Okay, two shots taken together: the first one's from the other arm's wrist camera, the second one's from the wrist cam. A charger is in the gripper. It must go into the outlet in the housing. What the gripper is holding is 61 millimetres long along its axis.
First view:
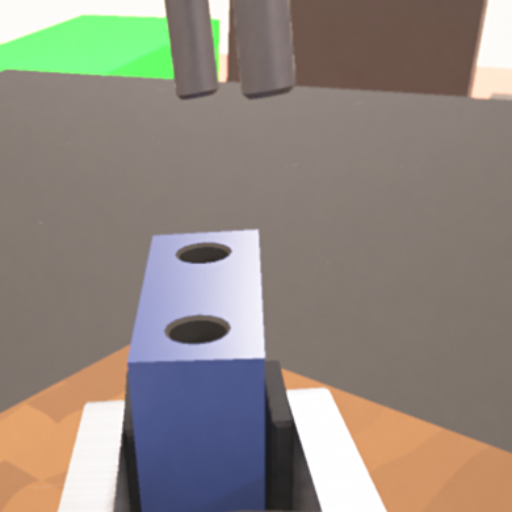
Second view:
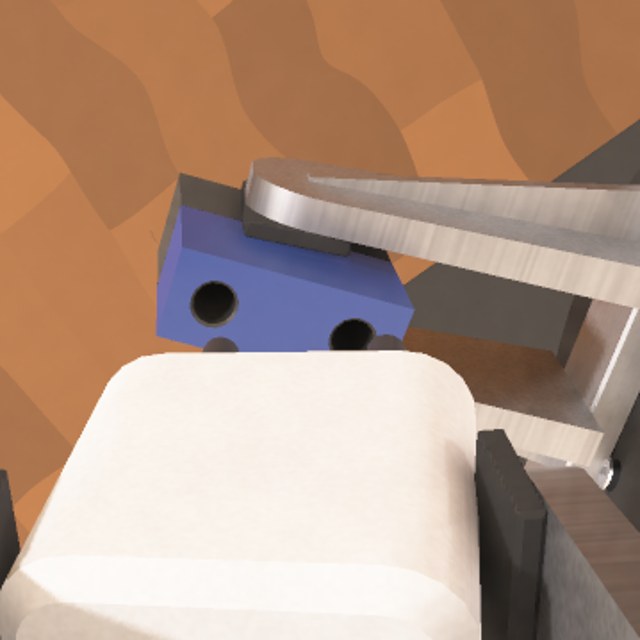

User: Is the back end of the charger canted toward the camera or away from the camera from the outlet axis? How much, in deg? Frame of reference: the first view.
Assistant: Away, 10°
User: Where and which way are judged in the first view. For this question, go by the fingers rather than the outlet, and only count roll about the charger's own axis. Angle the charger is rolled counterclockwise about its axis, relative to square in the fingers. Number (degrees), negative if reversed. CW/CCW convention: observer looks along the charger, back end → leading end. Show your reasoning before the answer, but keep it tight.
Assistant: Across its leading end, its midline runs from [208, 100] to [251, 91]
Square in the fingers, that would run from [208, 100] to [251, 91]
So it's rolled about 0°
Answer: 0
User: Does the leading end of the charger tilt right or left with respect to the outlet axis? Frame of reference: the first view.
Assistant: Right
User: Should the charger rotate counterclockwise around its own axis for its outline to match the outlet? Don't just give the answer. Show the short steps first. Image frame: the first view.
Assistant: Across its leading end, its midline runs from [208, 100] to [251, 91]
Matched to the outlet, that would run from [207, 100] to [253, 92]
So it's rolled about 21° counterclockwise
Answer: No
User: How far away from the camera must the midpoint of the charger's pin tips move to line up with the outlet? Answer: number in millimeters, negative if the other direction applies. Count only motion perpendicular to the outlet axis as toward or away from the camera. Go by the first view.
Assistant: -0.3
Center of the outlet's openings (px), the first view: [200, 287]
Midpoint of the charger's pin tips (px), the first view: [230, 96]
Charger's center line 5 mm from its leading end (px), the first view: [223, 36]
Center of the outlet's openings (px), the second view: [283, 322]
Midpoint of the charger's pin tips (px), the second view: [302, 351]
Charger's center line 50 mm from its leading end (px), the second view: [242, 598]
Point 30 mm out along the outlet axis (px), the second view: [305, 420]
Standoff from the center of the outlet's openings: 18.4 mm
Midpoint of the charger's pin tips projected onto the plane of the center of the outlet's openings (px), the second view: [289, 297]
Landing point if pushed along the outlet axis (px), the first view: [233, 284]
